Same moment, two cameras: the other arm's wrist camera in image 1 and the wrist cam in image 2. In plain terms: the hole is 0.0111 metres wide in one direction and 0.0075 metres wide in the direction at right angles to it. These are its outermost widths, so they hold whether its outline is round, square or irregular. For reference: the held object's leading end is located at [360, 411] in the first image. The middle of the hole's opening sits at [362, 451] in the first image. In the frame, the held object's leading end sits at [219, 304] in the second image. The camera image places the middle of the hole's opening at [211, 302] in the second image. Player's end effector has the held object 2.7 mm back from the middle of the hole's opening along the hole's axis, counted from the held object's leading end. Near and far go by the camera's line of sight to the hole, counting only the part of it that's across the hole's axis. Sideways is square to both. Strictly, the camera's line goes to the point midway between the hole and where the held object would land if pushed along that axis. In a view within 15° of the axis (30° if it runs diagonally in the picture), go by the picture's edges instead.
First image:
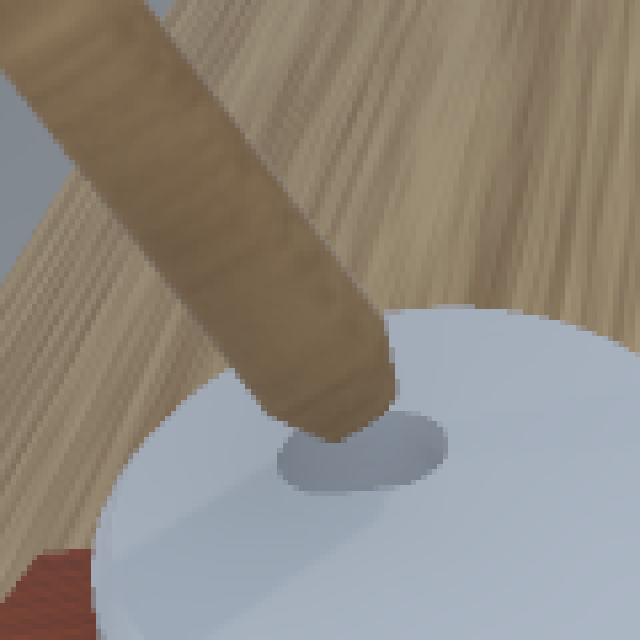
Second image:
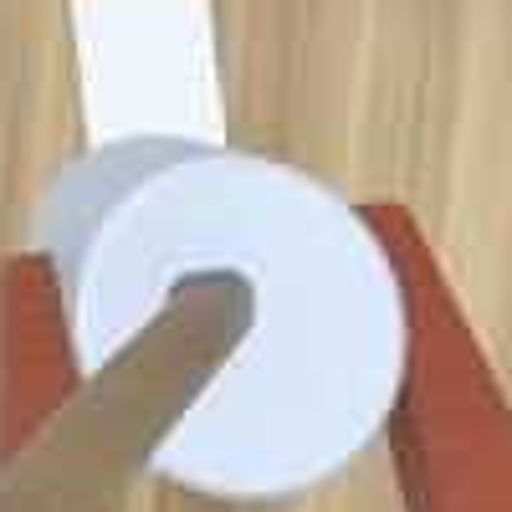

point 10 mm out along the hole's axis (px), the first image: [345, 306]
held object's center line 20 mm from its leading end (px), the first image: [177, 171]
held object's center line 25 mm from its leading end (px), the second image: [169, 360]
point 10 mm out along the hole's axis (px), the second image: [236, 317]
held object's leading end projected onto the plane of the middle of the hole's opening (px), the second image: [212, 300]
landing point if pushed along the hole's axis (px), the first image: [365, 449]

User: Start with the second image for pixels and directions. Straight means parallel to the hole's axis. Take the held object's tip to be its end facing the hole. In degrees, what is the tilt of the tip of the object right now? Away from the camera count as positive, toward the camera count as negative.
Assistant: +22.5°

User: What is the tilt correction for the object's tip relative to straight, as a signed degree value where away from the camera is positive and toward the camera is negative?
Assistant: -22.5°

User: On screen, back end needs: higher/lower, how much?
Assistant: Higher, 18.4°

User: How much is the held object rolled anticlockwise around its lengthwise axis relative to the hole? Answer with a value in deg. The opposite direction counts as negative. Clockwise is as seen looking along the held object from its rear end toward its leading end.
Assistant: -2.9

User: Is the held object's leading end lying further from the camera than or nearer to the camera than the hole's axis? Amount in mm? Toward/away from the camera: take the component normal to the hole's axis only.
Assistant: 0.0 mm

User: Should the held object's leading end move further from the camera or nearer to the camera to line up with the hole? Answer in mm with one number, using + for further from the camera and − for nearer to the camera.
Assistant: 0.0

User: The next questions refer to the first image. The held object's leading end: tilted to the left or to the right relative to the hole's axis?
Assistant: right

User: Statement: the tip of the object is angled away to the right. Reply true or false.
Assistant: true
